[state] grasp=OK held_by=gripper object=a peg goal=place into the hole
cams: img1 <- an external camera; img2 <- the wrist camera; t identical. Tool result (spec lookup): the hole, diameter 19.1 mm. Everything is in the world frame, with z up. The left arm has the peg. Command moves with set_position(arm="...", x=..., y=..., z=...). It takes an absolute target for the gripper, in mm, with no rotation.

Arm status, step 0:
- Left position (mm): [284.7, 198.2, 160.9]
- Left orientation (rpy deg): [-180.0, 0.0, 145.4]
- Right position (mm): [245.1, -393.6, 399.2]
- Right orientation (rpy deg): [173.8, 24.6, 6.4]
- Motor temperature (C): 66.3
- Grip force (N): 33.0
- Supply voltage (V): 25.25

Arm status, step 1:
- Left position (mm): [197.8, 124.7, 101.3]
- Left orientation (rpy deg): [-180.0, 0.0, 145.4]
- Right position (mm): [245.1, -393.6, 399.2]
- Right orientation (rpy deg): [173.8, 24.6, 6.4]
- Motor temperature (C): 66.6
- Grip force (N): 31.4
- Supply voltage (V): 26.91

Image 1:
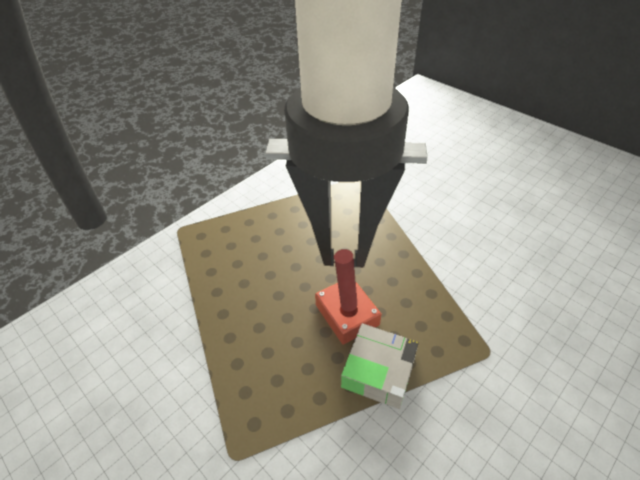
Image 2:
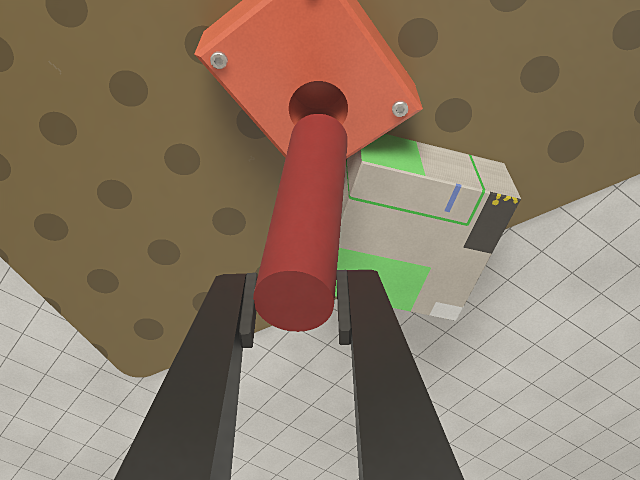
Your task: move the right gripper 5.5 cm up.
set_position(arm="right", x=245.1, y=-393.6, z=454.2)
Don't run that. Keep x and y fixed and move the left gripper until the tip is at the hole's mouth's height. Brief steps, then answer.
Now at [197.8, 124.7, 101.3]
Move by [0.0, 0.0, -14.9]
x: 197.8 + 0.0 = 197.8
y: 124.7 + 0.0 = 124.7
z: 101.3 - 14.9 = 86.4
Answer: set_position(arm="left", x=197.8, y=124.7, z=86.4)
